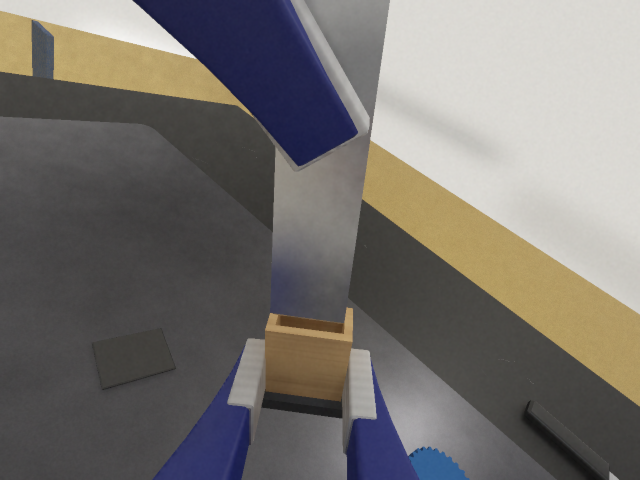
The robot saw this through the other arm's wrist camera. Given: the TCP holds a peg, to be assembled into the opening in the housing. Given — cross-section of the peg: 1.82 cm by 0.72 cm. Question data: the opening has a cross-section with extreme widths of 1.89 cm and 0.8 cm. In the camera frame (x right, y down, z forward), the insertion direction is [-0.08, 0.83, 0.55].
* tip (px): [308, 313]
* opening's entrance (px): [311, 318]
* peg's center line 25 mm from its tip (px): [316, 221]
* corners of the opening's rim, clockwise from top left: [280, 304], [344, 313], [344, 333], [275, 325]
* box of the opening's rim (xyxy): [275, 304, 344, 333]
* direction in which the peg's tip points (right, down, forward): [-0.09, 0.91, 0.41]
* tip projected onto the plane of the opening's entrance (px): [306, 337]
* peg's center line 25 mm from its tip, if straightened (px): [316, 228]
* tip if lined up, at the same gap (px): [313, 295]
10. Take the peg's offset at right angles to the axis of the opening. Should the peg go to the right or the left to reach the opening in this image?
The right
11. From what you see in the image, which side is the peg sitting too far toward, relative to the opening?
The left
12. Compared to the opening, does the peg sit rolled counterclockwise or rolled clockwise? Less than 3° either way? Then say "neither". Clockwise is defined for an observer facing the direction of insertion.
neither
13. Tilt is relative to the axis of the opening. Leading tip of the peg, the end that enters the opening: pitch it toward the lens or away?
Away
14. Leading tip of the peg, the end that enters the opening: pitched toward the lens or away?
Toward the lens
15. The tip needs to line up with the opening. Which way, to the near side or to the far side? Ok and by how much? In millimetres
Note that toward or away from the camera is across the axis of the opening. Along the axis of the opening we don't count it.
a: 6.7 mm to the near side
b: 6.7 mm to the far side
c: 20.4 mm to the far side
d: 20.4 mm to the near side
b
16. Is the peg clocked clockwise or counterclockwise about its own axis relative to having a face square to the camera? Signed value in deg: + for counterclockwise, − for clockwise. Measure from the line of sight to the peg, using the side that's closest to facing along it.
-5
